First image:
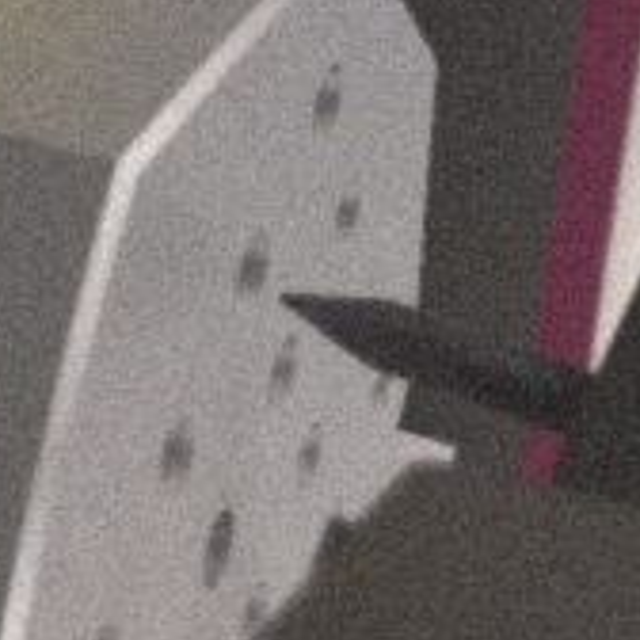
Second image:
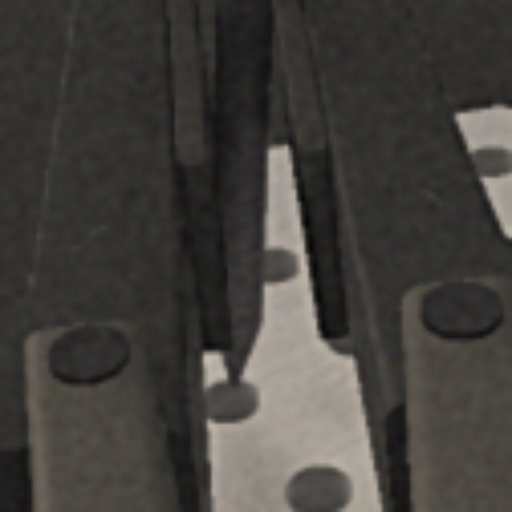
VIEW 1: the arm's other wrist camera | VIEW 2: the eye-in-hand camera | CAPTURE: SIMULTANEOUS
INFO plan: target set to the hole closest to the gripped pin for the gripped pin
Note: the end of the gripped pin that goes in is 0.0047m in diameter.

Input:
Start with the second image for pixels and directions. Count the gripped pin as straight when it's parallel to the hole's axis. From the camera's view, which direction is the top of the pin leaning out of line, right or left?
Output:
Right
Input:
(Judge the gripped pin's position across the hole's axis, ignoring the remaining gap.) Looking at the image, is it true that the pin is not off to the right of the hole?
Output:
No
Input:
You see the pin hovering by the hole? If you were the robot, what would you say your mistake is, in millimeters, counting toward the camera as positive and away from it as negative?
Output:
+1.1 mm
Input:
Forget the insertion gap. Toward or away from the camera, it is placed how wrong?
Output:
Too much toward the camera
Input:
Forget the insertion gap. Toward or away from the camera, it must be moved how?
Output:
Away from the camera
